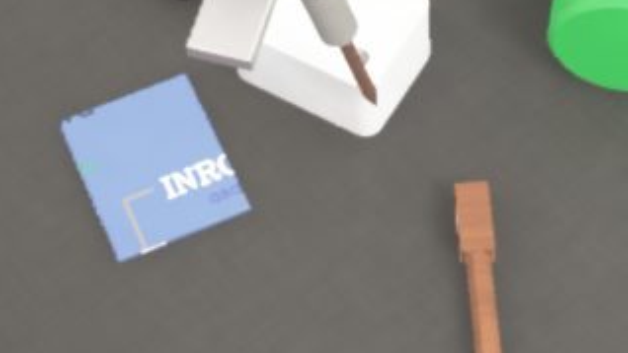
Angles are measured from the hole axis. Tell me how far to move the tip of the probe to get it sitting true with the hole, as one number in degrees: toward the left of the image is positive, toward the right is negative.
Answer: 14°
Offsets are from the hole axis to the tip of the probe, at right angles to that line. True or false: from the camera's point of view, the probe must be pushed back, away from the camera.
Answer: True
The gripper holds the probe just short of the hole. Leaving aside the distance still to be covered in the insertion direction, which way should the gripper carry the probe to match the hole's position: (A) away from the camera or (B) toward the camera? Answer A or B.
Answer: A
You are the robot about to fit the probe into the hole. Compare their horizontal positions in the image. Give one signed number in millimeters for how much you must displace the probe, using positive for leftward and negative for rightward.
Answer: +4.7 mm
